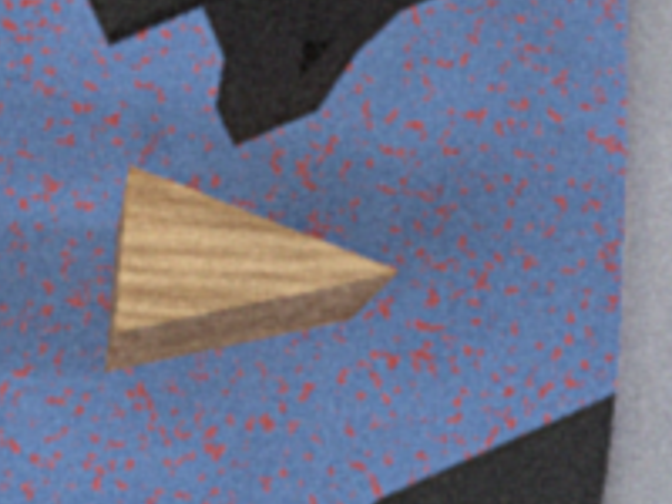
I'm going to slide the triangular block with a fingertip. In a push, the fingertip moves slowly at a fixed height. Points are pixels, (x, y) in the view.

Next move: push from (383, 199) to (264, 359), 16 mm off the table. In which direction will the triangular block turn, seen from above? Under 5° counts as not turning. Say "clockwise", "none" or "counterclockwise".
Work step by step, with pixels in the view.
In the view, it goes mostly down.
The center of mass is at (201, 283). Projected to the push's height, it's at (197, 290).
The push's line passes right of the center of mass.
Pushing down, right of the center of mass, turns it clockwise.
Answer: clockwise
